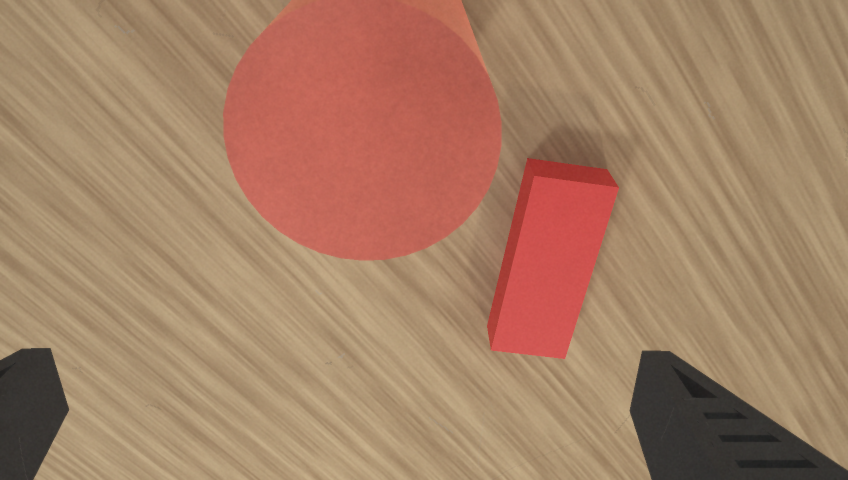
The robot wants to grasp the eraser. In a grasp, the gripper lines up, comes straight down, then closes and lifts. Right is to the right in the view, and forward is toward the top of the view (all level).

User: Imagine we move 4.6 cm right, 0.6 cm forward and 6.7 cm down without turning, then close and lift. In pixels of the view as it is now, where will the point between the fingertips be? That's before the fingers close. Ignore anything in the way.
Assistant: [554, 185]

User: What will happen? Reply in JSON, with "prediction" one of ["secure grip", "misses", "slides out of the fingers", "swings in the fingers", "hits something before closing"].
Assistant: {"prediction": "secure grip"}
